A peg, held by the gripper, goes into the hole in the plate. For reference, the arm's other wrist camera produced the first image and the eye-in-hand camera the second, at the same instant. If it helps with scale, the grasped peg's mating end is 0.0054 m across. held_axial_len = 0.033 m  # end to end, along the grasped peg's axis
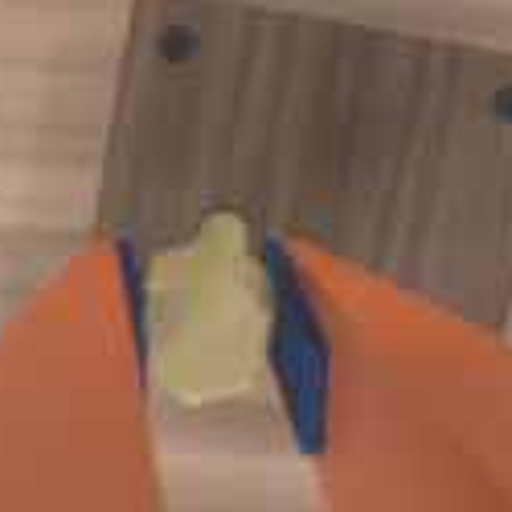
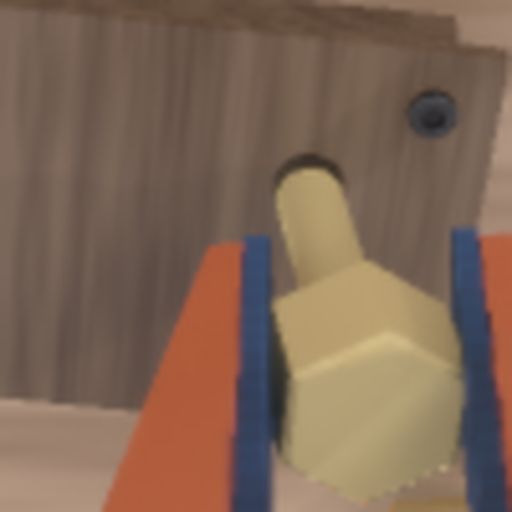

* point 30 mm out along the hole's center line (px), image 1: (247, 304)
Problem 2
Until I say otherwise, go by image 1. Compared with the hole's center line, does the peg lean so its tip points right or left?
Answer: right
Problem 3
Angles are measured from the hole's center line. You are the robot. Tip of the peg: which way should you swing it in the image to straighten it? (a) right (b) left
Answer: b
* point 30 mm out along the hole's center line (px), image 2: (309, 415)
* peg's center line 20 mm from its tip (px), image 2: (347, 327)
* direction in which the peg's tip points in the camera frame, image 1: [0.15, -0.22, 0.96]
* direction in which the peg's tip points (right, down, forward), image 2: [-0.14, -0.48, 0.87]
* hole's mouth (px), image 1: (221, 232)
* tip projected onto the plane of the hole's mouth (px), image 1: (221, 231)
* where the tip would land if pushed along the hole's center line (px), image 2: (308, 186)
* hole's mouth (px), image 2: (309, 184)
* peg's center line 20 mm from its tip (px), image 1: (211, 294)
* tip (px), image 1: (223, 234)
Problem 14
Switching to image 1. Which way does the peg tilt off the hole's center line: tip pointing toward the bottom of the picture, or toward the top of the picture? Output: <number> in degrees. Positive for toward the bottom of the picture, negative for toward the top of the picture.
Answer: -4
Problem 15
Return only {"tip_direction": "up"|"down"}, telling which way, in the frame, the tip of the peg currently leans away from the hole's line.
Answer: {"tip_direction": "up"}
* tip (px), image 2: (308, 198)
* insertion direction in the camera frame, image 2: [0.00, -0.55, 0.83]
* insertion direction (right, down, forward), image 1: [0.00, -0.15, 0.99]
